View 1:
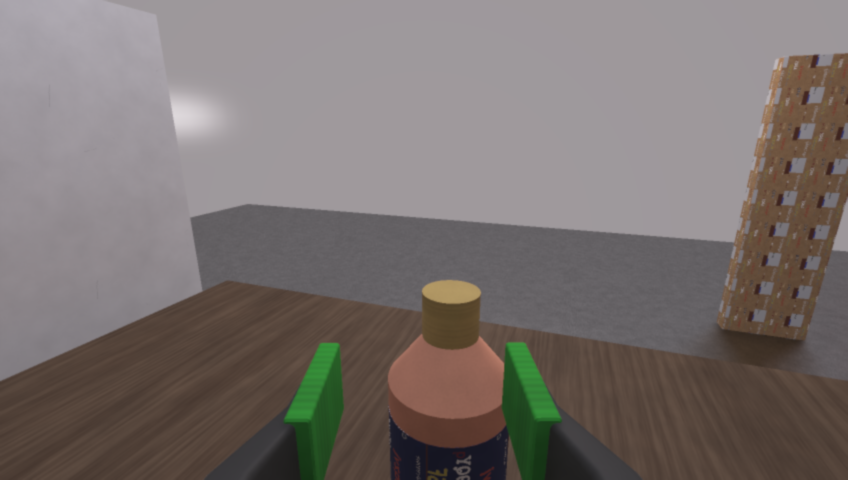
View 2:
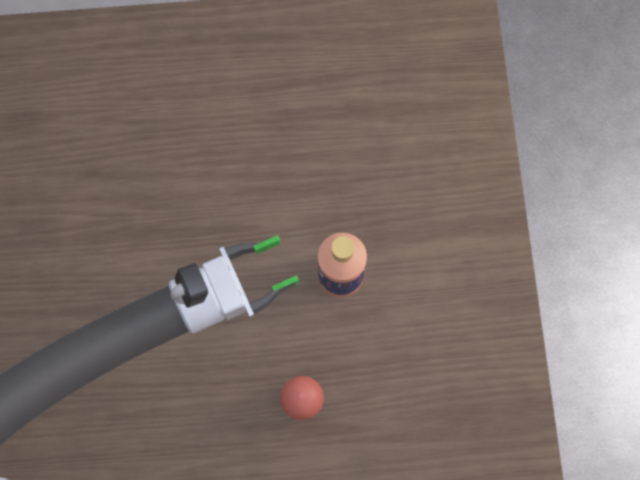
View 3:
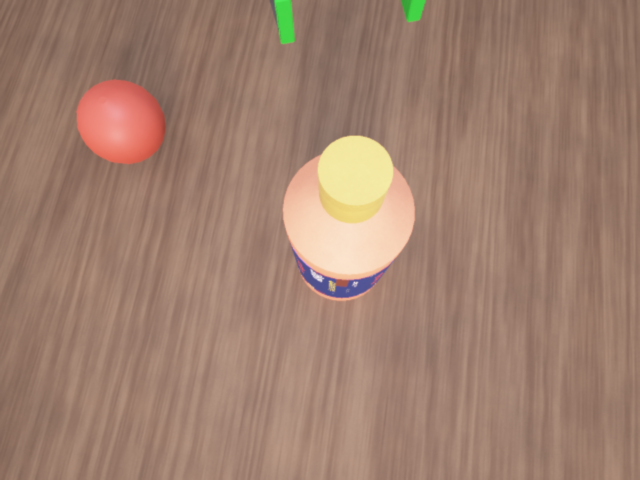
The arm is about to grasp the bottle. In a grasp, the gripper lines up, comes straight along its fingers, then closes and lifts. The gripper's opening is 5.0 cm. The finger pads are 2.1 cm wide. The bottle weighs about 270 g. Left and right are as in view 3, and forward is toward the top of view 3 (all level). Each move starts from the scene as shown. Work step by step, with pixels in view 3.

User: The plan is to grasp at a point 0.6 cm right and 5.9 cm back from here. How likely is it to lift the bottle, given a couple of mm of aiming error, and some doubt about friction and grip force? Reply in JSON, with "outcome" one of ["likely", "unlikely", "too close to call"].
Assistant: Open fingertips: (306, 154) and (435, 130)
Their height above the table: 15.5 cm
Way in: clear.
The fingers overlap it by 0.5 cm from their tips.
They meet a corner or a slope.
That's too steep for friction to hold.
Answer: {"outcome": "unlikely"}

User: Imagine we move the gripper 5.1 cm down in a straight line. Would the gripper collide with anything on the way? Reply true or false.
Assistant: Path of the gripper's tip: (353, 11) to (346, 85)
Height above the table: 15.5 cm to 10.5 cm
Nothing is in the way.
Answer: false
